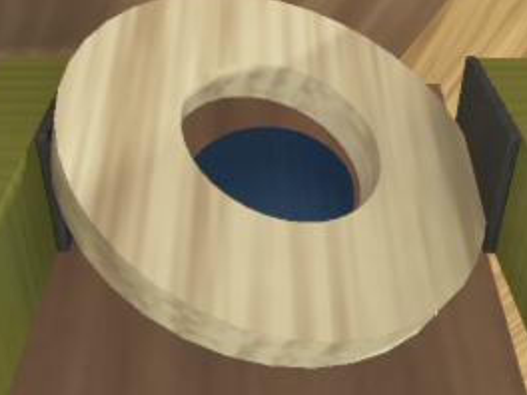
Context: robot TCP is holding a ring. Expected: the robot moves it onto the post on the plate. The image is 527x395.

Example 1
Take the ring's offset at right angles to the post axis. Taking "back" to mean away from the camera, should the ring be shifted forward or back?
back

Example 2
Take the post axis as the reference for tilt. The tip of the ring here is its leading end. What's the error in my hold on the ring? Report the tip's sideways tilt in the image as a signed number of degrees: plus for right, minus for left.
-16°

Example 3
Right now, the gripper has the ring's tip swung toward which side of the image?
Left
